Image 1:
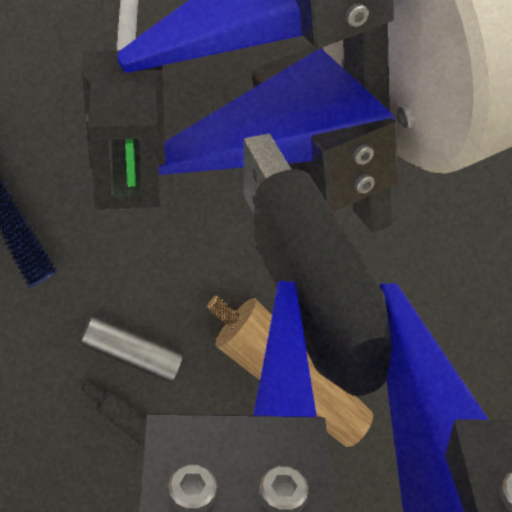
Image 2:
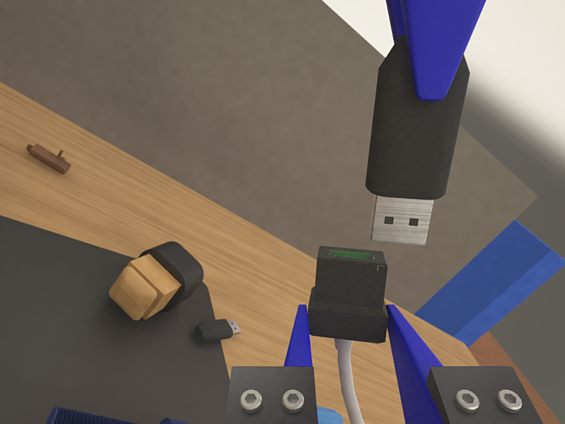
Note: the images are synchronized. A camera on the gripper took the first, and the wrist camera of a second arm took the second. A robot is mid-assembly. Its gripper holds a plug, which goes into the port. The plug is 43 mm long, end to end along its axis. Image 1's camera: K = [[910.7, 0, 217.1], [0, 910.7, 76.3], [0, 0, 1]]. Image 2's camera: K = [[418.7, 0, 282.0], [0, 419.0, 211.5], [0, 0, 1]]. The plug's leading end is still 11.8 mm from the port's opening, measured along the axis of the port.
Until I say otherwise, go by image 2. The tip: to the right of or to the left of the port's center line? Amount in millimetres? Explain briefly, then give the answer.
Tip at [396, 239], port at [351, 254]
Gap along the axis ≈ 11.8 mm
Pushed straight in, it lands at [390, 287]
Its miss has a component of 41.8 px right
Scale that way ≈ 3.92 px/mm
Offset = 41.8 / 3.92 = 10.7 mm
Final answer: right, 10.7 mm
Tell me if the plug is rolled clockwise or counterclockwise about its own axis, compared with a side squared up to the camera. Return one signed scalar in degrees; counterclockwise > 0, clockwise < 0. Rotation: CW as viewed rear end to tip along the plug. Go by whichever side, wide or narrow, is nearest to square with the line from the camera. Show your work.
Across its tip, its midline runs from [369, 237] to [423, 241]
Square to the camera, that would run from [369, 234] to [423, 243]
So it's rolled about 11° counterclockwise
Final answer: 11
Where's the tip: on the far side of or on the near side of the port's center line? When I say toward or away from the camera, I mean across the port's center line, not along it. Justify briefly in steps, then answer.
Image 2: tip at [396, 239], port at [351, 254]
Image 1: tip at [256, 164], port at [125, 168]
Let g be the gap along the axis, d the offset away from image 2's camera, and s the offset to the right in image 2
s ≈ 10.7 mm
In image 2 it looks 4.5 mm out along the axis: 0.95 g + 0.32 d - 0.01 s = 4.5
In image 1 it looks 21.2 mm across the axis (right is positive): -1.0 d + 0.05 s = 21.2
Solving: g = 11.8 mm, d = -20.7 mm
Final answer: near side
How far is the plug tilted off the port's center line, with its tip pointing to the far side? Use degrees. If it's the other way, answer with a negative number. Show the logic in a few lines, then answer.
If it were straight, the plug would be seen about 74° from end-on
It's seen about 63° from end-on
Its rear end leans 74 - 63 = 11° to the near side, so its tip points to the far side
Final answer: 11
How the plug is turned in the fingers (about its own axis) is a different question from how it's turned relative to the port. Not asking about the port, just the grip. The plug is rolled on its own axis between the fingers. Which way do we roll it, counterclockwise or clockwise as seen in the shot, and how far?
Clockwise, 3°
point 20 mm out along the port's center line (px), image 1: [125, 246]
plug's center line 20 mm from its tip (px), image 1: [301, 246]
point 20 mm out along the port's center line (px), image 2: [358, 185]
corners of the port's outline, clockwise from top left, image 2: [329, 249], [373, 253], [374, 259], [329, 255]
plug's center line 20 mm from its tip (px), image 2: [409, 155]
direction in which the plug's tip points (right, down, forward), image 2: [-0.02, 0.90, 0.43]
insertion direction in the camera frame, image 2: [-0.05, 0.97, 0.23]
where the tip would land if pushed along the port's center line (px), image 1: [248, 122]
